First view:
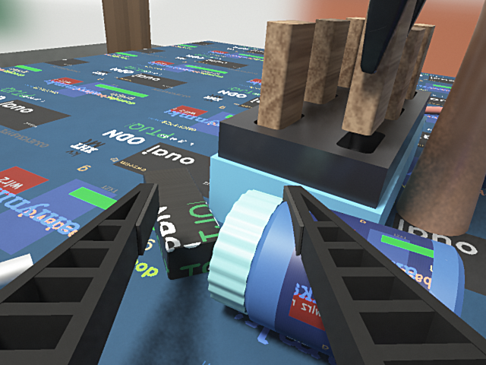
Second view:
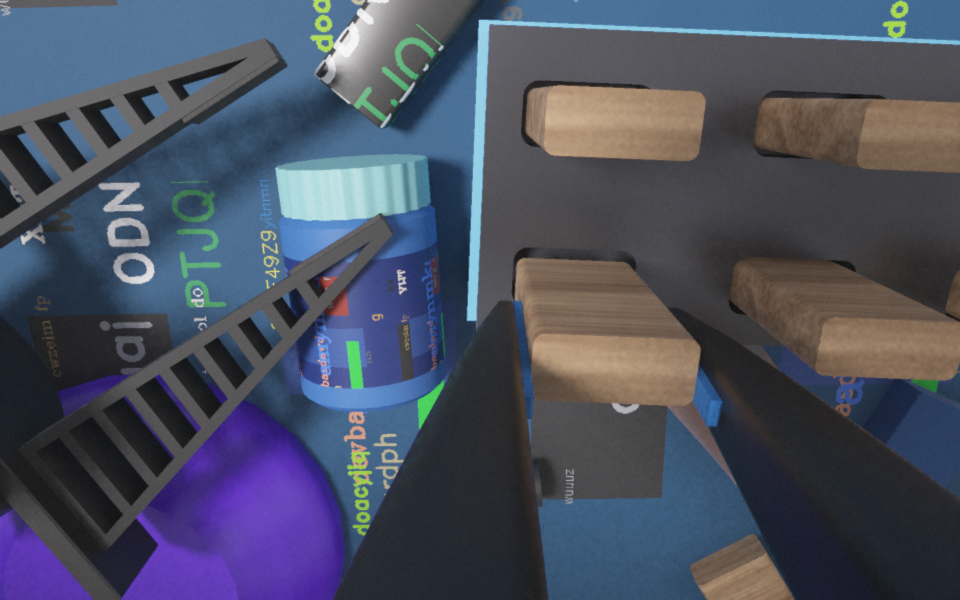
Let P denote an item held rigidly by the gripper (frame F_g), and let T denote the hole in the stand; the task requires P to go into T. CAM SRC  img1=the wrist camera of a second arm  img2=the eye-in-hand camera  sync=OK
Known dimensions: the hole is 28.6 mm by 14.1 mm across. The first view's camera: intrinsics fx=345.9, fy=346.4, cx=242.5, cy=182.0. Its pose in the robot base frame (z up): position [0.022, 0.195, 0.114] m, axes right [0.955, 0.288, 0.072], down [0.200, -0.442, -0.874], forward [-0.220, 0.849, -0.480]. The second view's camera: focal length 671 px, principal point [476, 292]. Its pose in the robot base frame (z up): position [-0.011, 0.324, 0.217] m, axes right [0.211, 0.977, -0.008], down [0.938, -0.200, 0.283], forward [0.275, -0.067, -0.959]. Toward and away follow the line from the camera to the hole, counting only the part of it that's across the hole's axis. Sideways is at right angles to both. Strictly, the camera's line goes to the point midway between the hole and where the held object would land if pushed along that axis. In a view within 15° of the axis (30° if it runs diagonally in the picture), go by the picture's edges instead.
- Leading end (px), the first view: [363, 124]
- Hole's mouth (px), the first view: [361, 139]
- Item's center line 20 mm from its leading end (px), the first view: [376, 71]
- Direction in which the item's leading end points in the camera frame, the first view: [-0.07, 0.88, 0.48]
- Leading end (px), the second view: [572, 283]
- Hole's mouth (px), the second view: [573, 278]
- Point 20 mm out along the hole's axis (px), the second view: [586, 304]
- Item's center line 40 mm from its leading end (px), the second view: [603, 347]
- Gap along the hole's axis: 6.6 mm
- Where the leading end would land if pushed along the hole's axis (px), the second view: [568, 276]
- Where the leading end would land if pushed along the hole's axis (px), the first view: [359, 139]
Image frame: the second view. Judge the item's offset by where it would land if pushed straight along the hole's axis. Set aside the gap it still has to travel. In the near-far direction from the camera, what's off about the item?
It's too near the camera.
